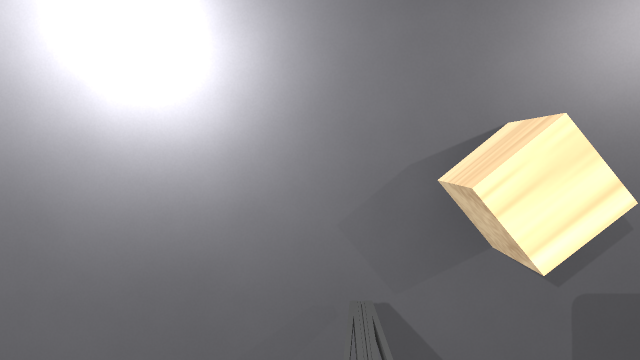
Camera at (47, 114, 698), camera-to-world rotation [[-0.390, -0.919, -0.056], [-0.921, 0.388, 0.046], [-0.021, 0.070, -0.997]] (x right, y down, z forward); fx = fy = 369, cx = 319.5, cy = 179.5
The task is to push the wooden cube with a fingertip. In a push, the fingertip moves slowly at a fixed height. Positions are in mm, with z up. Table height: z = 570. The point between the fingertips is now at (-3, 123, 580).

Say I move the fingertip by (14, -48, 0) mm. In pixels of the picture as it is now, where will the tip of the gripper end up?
(484, 211)

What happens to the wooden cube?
It slides along with almost no turn.

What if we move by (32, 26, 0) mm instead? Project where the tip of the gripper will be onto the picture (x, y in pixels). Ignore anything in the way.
(249, 248)
